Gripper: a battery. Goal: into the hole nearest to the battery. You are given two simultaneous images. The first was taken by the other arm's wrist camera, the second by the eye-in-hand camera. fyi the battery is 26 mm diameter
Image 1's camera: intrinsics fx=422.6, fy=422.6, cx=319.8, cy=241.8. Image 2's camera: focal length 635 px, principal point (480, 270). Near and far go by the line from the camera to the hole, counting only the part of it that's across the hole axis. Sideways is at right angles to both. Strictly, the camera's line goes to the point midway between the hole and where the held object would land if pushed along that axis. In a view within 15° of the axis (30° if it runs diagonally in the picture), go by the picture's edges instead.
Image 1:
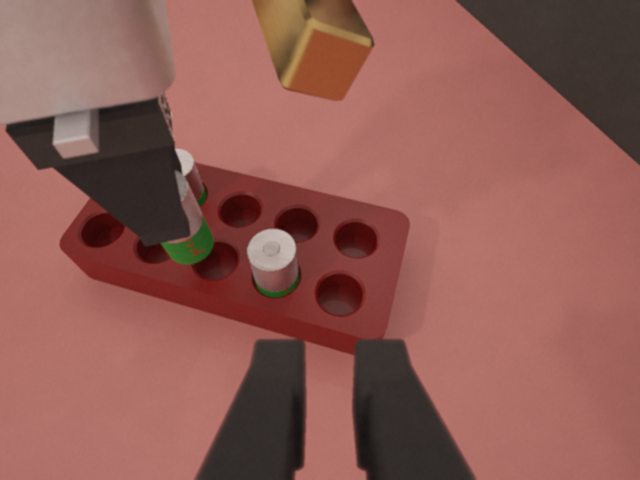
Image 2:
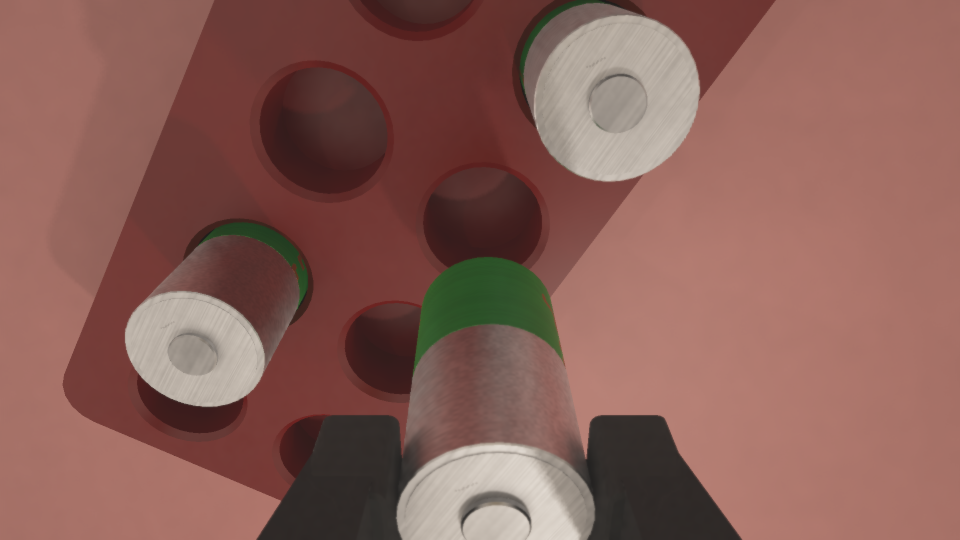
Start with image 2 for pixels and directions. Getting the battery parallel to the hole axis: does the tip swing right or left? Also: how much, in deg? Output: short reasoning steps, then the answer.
Tip at (486, 314)
50 mm back along its center line: (495, 520)
If it were straight, that would be at (490, 510)
The difference has a component of 5.1 px right
At about 7.79 px/mm, that's 5.1 / 7.79 = 0.7 mm
Its back end leans asin(0.7 / 50) = 1° that way, so its tip points left
Final answer: 1° right
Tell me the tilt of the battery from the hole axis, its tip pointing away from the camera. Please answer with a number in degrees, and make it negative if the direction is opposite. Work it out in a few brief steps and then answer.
If it were straight, the battery would be seen about 30° from end-on
It's seen about 32° from end-on
Its back end leans 32 - 30 = 2° away from the camera, so its tip points toward the camera
Final answer: -2
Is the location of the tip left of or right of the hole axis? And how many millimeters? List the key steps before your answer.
Tip at (486, 314), hole at (482, 227)
Gap along the axis ≈ 22.5 mm
Pushed straight in, it lands at (485, 265)
Its miss has a component of 2.6 px right
Scale that way ≈ 4.4 px/mm
Offset = 2.6 / 4.4 = 0.6 mm
Final answer: 0.6 mm right
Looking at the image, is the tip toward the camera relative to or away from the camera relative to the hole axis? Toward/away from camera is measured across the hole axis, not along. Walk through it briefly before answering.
Image 2: tip at (486, 314), hole at (482, 227)
Image 1: tip at (190, 244), hole at (215, 258)
Let g be the gap along the axis, d the offset away from image 2's camera, and s the offset to the right in image 2
s ≈ 0.6 mm
In image 2 it looks 17.2 mm out along the axis: 0.38 g + 0.93 d - 0.01 s = 17.2
In image 1 it looks 13.0 mm out along the axis: 0.53 g + 0.15 d - 0.83 s = 13.0
Solving: g = 22.9 mm, d = 9.2 mm
Final answer: away
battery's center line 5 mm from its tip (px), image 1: (188, 239)
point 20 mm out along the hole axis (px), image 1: (208, 241)
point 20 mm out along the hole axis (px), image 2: (483, 266)
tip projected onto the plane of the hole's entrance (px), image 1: (200, 263)
